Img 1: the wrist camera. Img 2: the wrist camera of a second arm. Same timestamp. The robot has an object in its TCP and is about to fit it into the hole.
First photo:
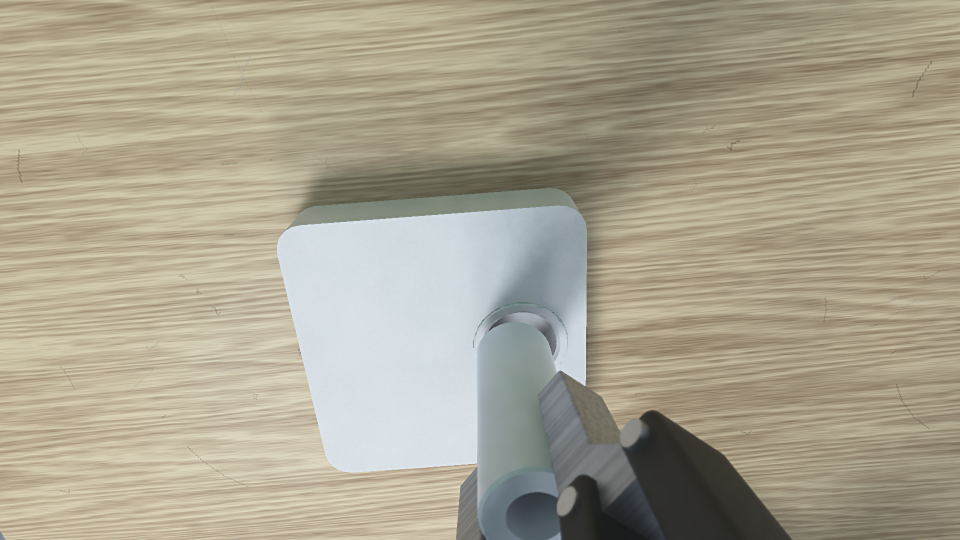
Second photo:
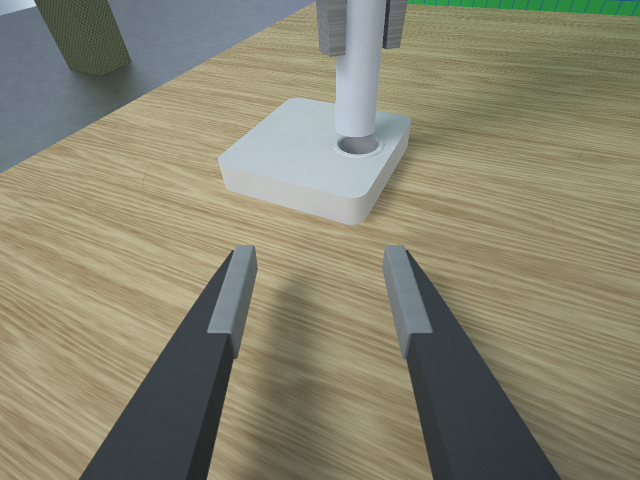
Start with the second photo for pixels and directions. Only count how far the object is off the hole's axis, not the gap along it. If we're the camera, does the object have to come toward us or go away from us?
toward us

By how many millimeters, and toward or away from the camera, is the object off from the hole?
2.3 mm away from the camera.

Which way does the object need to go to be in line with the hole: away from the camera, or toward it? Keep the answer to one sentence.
It needs to go toward the camera.

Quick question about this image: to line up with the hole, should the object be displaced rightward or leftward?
It should be displaced rightward.

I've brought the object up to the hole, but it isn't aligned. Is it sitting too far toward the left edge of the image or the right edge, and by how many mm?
The left edge, 2.2 mm

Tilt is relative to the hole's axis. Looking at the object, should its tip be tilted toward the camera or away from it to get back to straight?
away

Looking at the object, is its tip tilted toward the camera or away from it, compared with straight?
toward
